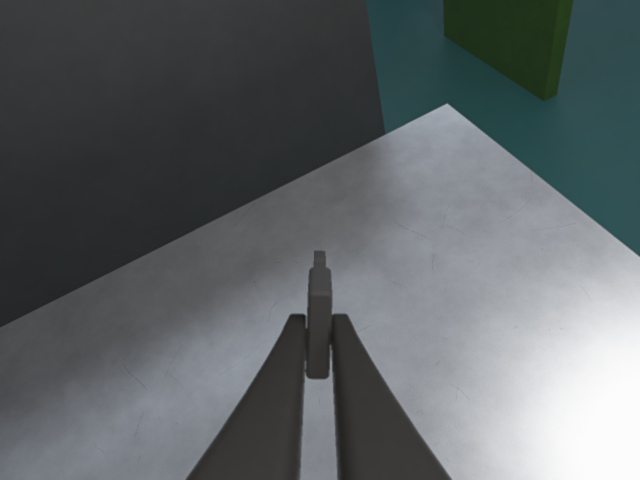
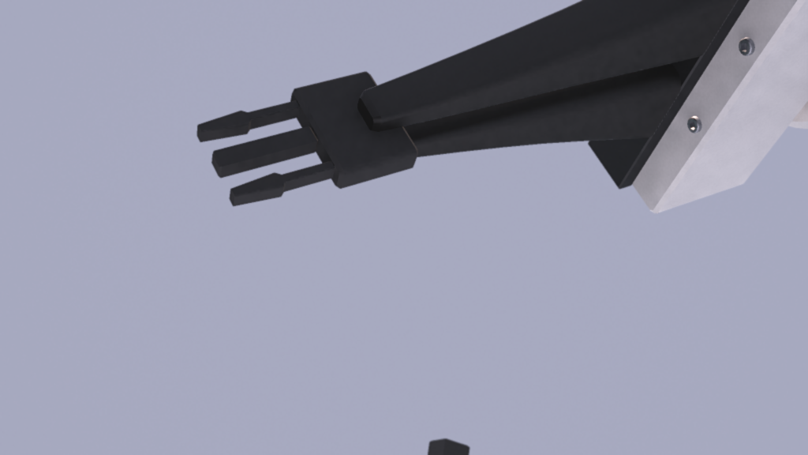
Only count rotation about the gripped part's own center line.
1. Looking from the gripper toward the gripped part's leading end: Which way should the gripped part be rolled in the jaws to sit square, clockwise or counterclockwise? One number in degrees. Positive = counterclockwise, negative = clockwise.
2
